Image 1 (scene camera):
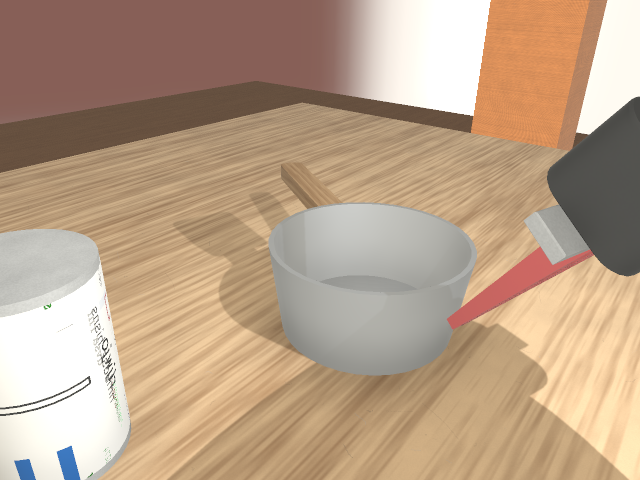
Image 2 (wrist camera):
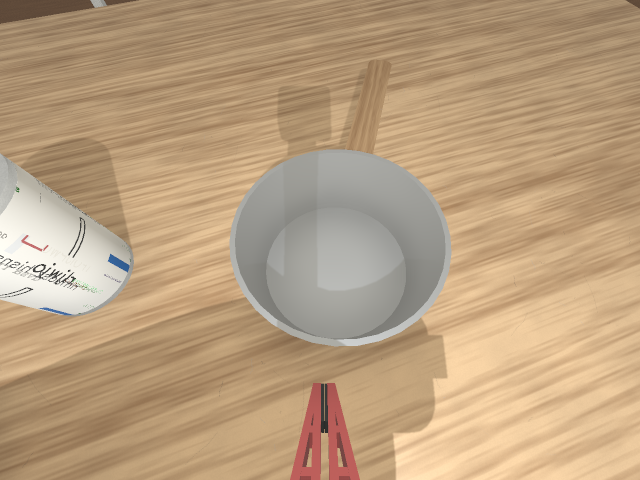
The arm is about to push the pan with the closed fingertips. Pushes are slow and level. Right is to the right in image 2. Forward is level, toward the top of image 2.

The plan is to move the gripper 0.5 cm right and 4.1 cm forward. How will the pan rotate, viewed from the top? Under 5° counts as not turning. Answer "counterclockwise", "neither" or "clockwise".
neither

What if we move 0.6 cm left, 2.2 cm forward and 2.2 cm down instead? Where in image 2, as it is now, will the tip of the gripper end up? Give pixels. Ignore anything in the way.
[314, 349]

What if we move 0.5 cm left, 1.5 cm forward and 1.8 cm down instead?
[316, 360]
